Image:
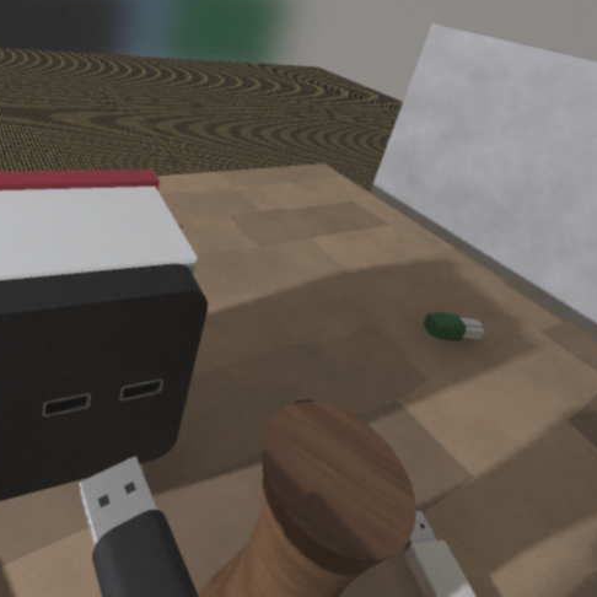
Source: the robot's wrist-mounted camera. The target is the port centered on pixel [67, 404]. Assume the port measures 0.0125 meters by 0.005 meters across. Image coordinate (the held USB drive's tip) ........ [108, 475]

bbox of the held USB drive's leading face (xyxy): [78, 454, 136, 496]
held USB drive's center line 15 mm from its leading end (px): [134, 551]
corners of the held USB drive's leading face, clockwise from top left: [78, 481], [135, 454], [136, 469], [80, 496]
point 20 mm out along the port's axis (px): [76, 470]
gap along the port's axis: 40 mm
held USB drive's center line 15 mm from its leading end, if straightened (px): [125, 559]
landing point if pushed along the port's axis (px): [79, 329]
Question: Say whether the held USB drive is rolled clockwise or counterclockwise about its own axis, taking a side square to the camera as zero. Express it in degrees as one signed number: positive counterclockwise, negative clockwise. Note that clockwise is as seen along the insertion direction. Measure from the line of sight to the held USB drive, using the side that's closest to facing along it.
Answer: -8.2
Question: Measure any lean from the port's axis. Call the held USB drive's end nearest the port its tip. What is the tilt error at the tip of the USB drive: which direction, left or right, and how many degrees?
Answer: Left, 6.5°
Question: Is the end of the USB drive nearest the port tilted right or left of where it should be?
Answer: left
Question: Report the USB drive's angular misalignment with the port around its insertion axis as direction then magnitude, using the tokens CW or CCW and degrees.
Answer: CCW 8.0
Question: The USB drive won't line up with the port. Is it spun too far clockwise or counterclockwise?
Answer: It's spun 8.0° too far counterclockwise.
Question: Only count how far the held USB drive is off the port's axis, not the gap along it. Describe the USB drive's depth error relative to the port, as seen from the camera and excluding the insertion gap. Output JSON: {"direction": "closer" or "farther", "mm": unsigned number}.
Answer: {"direction": "closer", "mm": 29}
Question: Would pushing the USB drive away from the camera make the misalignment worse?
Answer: No
